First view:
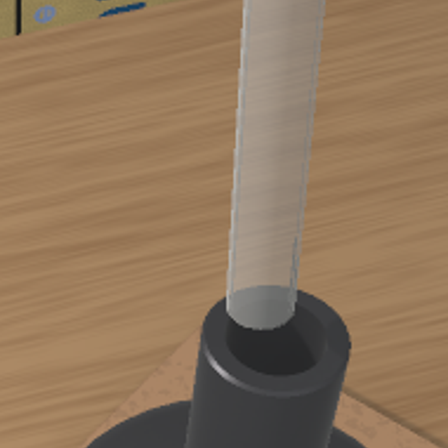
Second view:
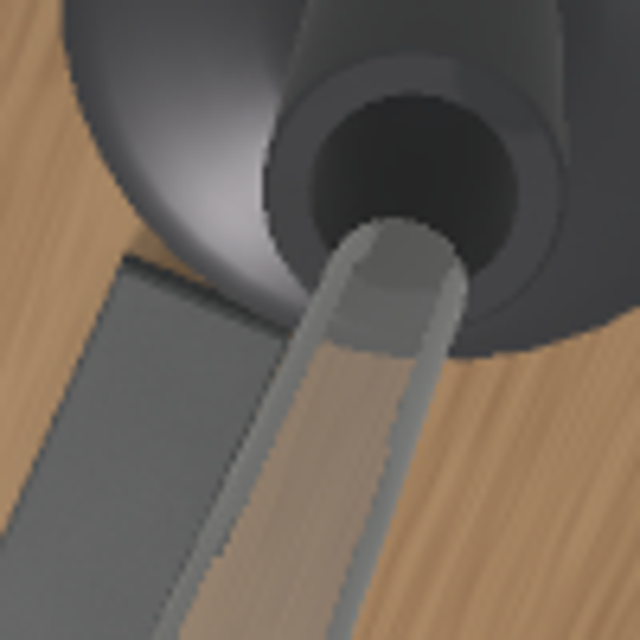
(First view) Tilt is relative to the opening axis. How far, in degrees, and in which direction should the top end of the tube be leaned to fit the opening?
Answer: 4° to the right

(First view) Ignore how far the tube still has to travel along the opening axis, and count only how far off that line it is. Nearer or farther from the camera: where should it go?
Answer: farther

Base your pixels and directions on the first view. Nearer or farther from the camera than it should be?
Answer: nearer

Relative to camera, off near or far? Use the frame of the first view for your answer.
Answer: Near

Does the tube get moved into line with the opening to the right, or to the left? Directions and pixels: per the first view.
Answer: right

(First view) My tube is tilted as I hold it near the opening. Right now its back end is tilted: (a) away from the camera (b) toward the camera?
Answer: a
